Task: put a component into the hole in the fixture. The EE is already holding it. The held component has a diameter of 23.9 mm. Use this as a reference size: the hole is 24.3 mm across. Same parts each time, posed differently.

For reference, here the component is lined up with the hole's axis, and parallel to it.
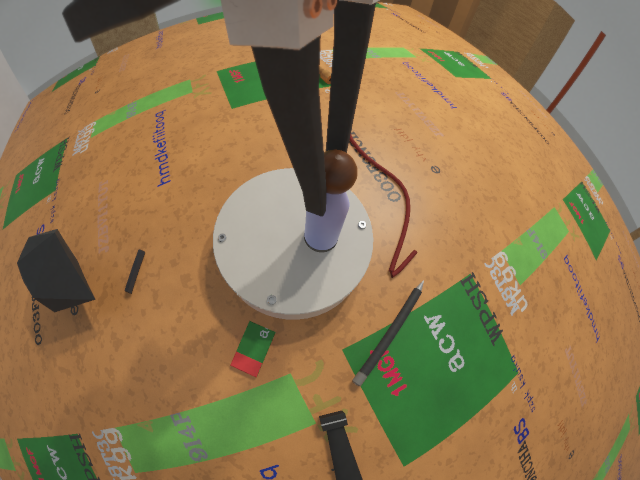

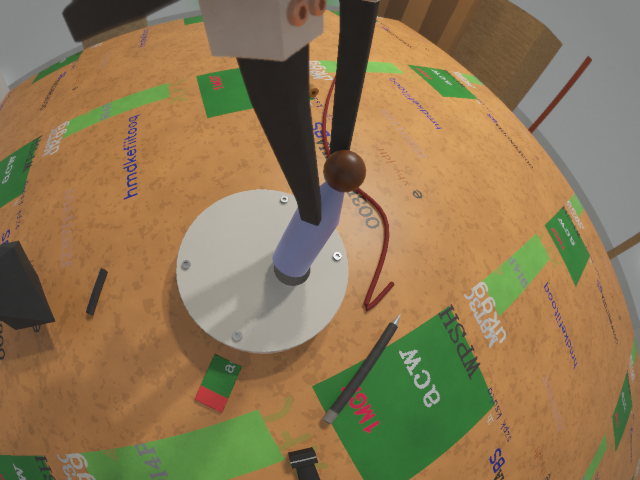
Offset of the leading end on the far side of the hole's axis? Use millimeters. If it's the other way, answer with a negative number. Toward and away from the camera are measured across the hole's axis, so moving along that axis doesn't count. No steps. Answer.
0.1
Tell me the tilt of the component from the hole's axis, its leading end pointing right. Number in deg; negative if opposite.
-12.4
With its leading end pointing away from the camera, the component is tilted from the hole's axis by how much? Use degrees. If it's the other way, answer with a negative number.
-26.7
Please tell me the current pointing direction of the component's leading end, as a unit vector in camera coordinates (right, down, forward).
[-0.46, 0.71, 0.54]
